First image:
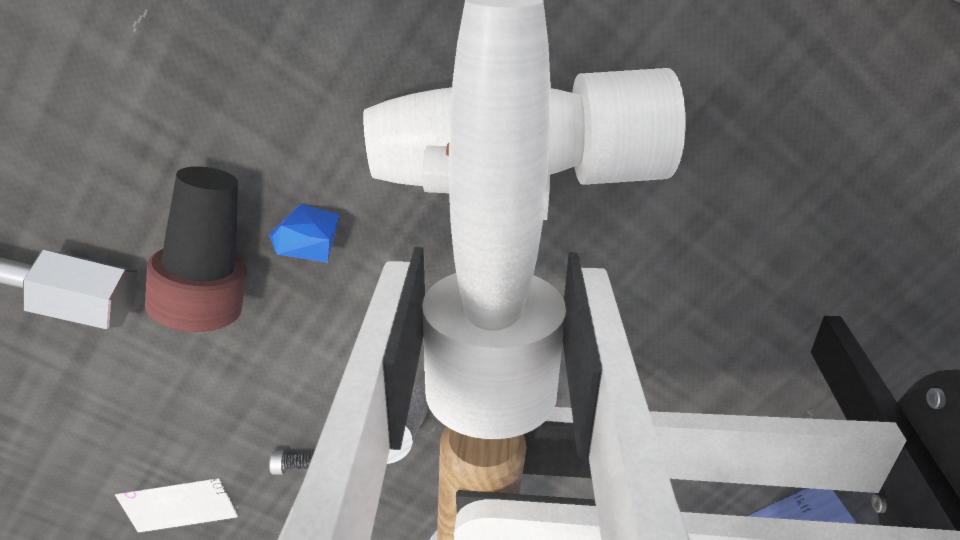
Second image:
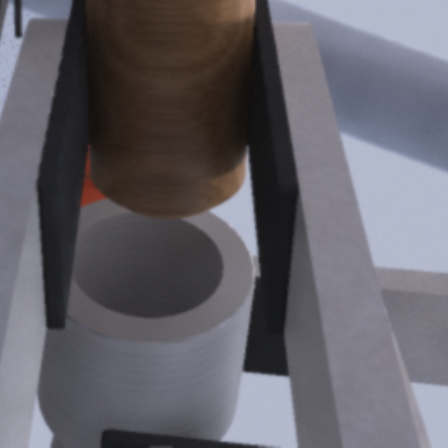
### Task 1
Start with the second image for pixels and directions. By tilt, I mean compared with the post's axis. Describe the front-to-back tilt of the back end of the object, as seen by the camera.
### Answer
Leaning away from the camera

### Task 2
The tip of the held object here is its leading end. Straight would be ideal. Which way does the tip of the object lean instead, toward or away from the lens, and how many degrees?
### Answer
Toward the lens, 2.7°

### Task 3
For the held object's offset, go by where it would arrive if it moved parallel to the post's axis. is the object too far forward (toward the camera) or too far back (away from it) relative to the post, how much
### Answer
too far forward, 0.6 mm

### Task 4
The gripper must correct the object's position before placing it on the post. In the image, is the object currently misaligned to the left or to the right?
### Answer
To the left

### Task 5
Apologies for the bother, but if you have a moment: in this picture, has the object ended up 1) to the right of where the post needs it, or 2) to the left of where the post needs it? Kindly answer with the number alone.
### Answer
2

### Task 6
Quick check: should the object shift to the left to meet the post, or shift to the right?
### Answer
It should shift to the right.

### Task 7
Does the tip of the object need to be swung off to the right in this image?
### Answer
No.

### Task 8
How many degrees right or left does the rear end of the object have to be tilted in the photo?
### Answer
3.0° right.

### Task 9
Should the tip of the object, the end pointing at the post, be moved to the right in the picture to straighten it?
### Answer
No
